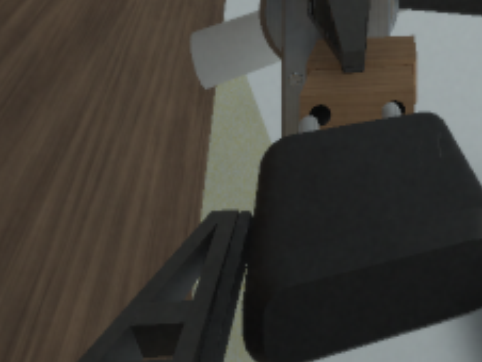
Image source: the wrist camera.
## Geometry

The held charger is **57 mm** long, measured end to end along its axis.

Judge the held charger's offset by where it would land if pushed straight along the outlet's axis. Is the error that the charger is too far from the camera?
No

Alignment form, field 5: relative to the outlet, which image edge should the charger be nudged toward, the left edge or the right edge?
Right edge

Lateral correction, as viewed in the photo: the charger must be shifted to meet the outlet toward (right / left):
Right

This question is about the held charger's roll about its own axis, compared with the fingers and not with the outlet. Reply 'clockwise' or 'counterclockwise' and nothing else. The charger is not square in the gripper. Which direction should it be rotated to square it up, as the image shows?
clockwise

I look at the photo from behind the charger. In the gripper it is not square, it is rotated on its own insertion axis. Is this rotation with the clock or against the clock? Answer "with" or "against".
against

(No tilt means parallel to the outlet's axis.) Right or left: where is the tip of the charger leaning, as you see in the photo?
left

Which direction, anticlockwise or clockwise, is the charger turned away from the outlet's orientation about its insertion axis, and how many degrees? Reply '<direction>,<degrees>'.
anticlockwise,2

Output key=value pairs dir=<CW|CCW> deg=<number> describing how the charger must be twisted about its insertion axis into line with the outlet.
dir=CW deg=2

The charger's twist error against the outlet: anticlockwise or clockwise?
The twist error is anticlockwise.
